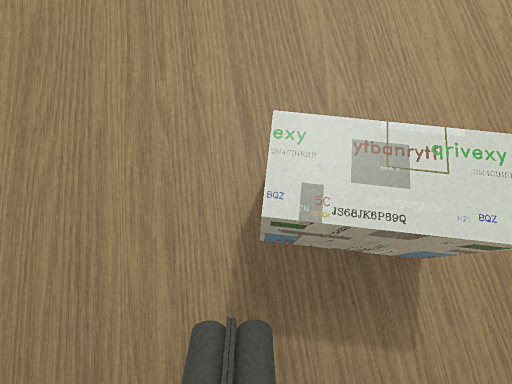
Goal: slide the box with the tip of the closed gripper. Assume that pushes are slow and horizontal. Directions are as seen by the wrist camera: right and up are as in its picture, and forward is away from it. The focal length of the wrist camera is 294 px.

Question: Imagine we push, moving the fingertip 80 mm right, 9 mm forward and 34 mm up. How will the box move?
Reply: It slides, and turns counterclockwise by about 15° (seen from above).
